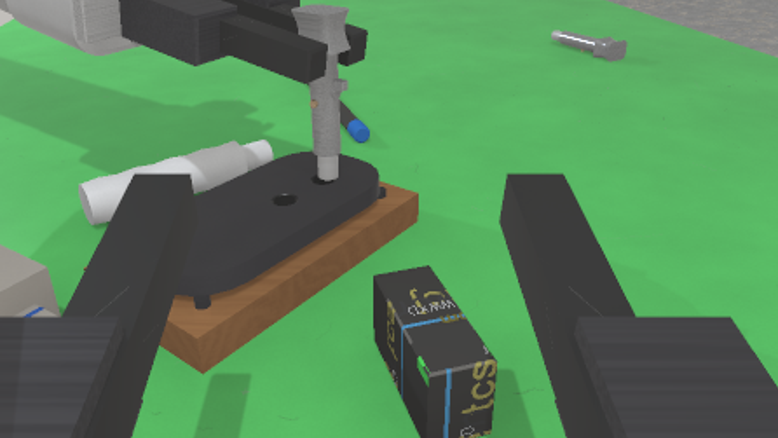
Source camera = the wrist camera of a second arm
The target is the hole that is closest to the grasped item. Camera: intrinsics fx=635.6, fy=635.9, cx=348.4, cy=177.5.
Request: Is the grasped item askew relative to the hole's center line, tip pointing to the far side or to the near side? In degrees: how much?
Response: 0 deg

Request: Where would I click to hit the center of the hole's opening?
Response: (323, 179)

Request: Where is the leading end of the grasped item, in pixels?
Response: (328, 176)

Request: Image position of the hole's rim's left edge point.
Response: (311, 179)

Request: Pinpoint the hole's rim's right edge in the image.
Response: (334, 178)

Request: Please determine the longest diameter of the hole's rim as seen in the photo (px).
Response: 23 px

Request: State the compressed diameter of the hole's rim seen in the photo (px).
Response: 10 px

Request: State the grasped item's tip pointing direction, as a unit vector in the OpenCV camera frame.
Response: [0.03, 0.90, 0.43]

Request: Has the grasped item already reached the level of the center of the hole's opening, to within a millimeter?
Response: Yes

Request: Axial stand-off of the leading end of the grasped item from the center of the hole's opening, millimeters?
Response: 0 mm

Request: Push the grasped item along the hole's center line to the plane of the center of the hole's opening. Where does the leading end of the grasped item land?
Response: (328, 176)
